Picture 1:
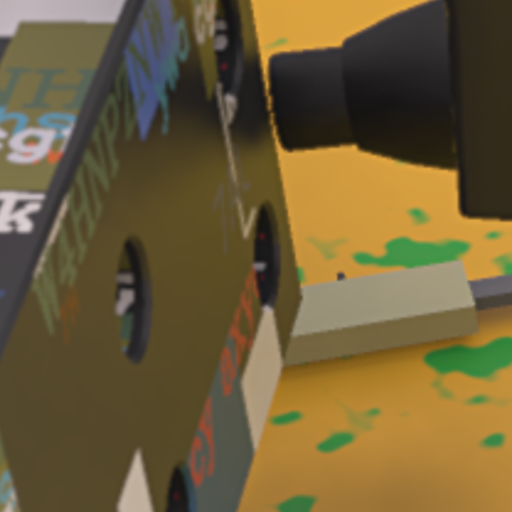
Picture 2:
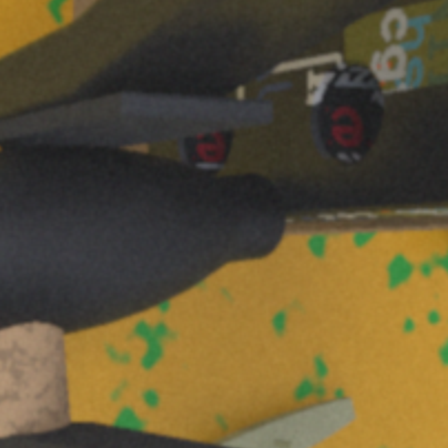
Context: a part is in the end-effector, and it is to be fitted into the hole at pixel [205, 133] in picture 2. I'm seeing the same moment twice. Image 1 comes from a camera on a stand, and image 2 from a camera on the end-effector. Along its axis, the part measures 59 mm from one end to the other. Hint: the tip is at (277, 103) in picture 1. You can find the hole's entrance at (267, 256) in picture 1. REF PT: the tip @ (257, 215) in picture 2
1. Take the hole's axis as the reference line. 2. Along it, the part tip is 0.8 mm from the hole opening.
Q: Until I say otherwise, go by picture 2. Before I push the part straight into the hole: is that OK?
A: No. Swing the part's rear end 7 degrees up in the image and 4 degrees farther from the camera, pivoting on its tip. Shift the part 0.010 m up in the image and 0.014 m farther from the camera. Then slide it straight in.
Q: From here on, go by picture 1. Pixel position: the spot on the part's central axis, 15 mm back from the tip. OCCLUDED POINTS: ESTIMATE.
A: (412, 88)
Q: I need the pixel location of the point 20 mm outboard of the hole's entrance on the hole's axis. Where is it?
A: (447, 258)
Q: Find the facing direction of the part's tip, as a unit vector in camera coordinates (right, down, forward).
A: [-0.99, 0.11, -0.03]
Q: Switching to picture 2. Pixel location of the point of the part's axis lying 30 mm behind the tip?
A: (61, 239)
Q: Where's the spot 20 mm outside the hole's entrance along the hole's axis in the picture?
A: (76, 125)
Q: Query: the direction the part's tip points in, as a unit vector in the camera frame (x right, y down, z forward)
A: [0.88, -0.13, 0.45]
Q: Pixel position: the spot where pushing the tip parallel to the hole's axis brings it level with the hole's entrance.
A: (262, 216)
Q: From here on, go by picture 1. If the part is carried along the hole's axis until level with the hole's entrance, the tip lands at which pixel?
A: (269, 103)
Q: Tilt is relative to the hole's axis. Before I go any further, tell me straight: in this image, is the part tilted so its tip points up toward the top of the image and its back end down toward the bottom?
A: No
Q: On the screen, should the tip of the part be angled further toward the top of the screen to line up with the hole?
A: Yes
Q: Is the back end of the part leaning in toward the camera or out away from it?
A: away
